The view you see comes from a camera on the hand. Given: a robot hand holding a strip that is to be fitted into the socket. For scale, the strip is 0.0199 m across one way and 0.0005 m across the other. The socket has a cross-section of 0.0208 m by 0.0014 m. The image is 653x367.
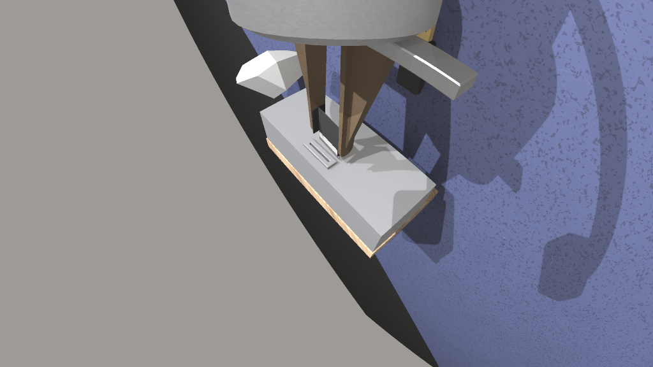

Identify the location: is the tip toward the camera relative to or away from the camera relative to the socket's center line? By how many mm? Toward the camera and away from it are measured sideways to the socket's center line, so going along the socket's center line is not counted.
Toward, 0.8 mm
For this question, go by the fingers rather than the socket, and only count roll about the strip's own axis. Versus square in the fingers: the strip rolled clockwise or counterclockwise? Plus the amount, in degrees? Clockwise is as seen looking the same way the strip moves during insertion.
0 degrees
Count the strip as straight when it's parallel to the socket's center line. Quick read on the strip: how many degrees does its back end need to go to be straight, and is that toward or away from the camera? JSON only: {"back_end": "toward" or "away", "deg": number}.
{"back_end": "away", "deg": 13}
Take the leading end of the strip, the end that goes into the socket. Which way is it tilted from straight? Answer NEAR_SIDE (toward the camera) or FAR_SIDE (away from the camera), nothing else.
FAR_SIDE
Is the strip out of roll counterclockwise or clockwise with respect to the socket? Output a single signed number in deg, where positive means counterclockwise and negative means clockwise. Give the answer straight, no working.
0
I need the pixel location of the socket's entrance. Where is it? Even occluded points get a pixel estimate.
x=319, y=151
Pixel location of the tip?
x=329, y=148
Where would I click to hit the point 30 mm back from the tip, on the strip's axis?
x=330, y=124
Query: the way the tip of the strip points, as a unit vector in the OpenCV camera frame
[0.00, 0.32, 0.95]
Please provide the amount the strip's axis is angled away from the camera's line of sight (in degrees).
26 degrees
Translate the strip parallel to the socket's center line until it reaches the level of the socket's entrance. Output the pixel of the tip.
x=329, y=152
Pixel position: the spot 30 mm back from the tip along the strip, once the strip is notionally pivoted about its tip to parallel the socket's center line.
x=328, y=115
